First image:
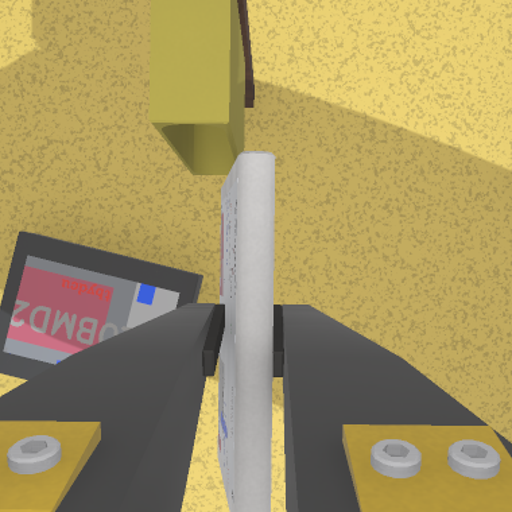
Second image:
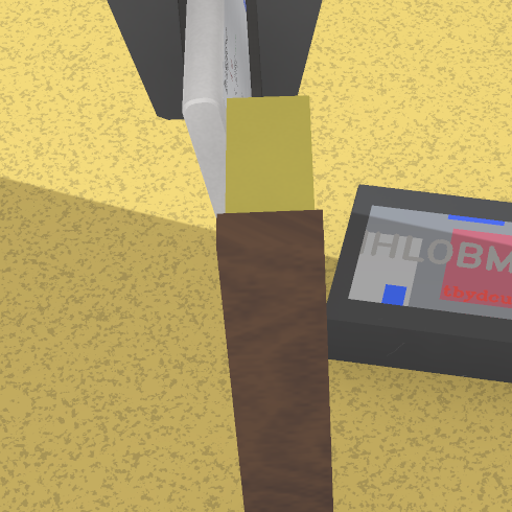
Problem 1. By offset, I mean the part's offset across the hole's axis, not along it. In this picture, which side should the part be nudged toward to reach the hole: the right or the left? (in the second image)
It should be nudged toward the right.
